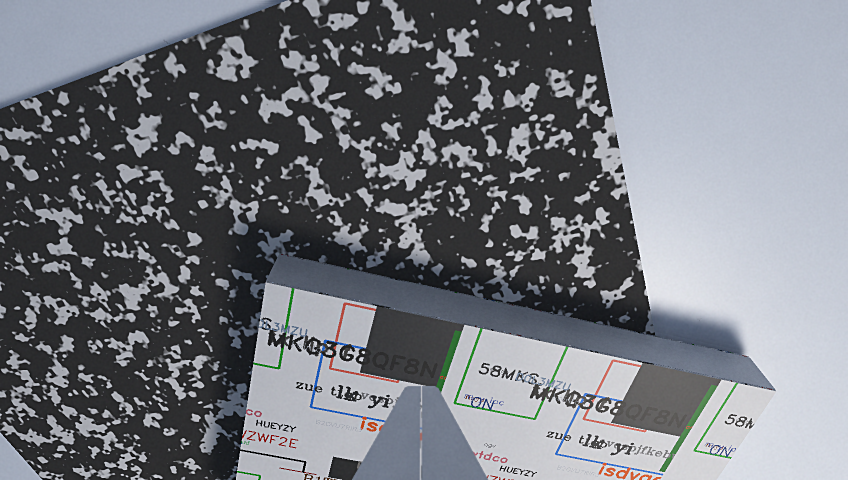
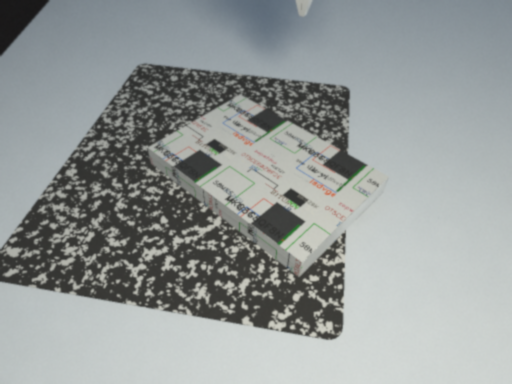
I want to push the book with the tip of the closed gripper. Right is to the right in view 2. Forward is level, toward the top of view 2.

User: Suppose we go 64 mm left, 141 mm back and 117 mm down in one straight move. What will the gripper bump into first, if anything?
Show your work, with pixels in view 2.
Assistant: Path of the gripper's tip: [302, 15] to [237, 192]
Height above the table: 116 mm to 0 mm
After 158 mm, a finger hits the book at [251, 157].
Answer: The book
